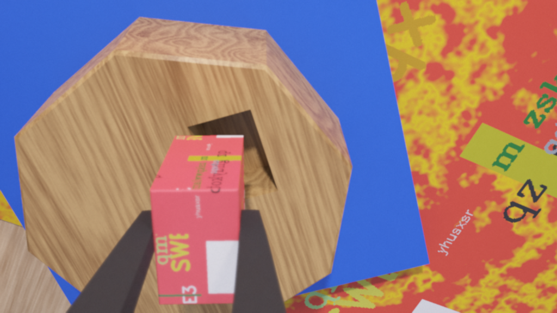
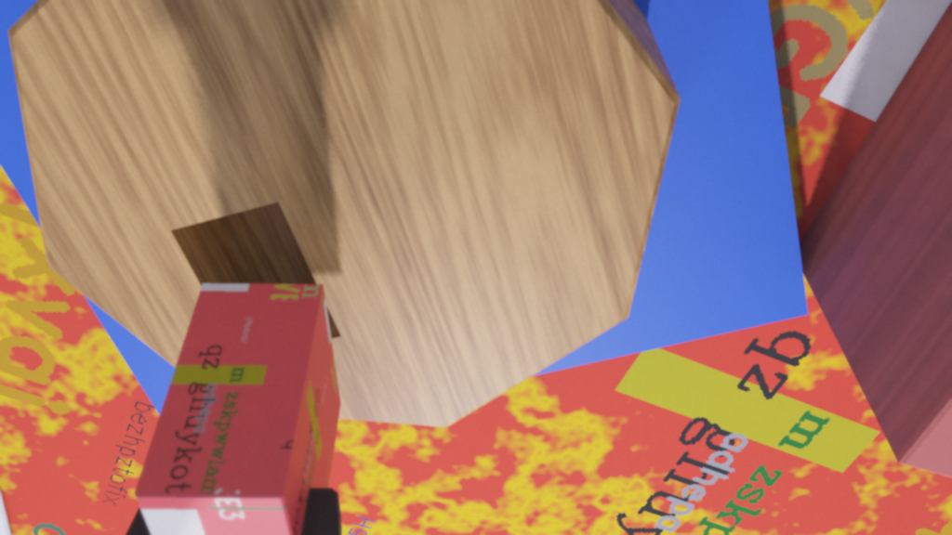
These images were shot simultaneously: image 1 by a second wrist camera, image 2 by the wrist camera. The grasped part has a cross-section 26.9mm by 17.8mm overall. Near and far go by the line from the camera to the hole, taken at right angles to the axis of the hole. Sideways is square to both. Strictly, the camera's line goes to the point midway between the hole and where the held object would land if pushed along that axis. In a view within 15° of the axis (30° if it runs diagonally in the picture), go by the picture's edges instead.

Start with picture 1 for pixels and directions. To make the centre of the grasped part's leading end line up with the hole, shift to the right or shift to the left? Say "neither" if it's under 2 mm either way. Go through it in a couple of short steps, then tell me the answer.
Leading end at (211, 182), hole at (234, 159)
Gap along the axis ≈ 15.1 mm
Pushed straight in, it lands at (215, 156)
Its miss has a component of 19.0 px to the left
Scale that way ≈ 3.41 px/mm
Offset = 19.0 / 3.41 = 5.6 mm
Answer: right

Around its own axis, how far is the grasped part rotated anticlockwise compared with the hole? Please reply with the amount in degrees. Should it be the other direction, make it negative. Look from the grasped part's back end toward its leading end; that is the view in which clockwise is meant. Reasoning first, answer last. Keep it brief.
Across its leading end, its midline runs from (178, 183) to (244, 182)
Matched to the hole, that would run from (180, 191) to (242, 173)
So it's rolled about 16° clockwise
Answer: -16

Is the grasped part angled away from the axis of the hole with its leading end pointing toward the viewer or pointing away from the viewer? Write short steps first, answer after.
If it were straight, the grasped part would be seen about 31° from end-on
It's seen about 22° from end-on
Its back end leans 31 - 22 = 9° toward the viewer, so its leading end points away from the viewer
Answer: away

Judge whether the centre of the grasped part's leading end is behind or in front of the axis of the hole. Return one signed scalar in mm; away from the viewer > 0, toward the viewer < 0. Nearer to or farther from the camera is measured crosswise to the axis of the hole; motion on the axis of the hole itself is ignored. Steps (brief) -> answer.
Picture 1: leading end at (211, 182), hole at (234, 159)
Picture 2: leading end at (276, 345), hole at (259, 285)
Let g be the gap along the axis, d the offset away from picture 1's camera, and s the offset to the right in picture 1
s ≈ -5.6 mm
In picture 1 it looks 6.8 mm out along the axis: 0.48 g + 0.88 d + 0.03 s = 6.8
In picture 2 it looks 8.1 mm out along the axis: 0.6 g - 0.78 d + 0.19 s = 8.1
Solving: g = 15.0 mm, d = -0.2 mm
Answer: -0.2
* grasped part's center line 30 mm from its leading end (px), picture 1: (200, 233)
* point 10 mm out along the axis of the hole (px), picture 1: (232, 176)
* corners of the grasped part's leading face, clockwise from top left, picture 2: (203, 281), (323, 282), (341, 401), (234, 400)
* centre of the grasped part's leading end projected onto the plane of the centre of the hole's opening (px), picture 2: (292, 290)

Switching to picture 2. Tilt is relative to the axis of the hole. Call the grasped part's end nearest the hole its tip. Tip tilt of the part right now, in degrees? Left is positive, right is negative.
+3°

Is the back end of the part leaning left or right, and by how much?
Right, 3°
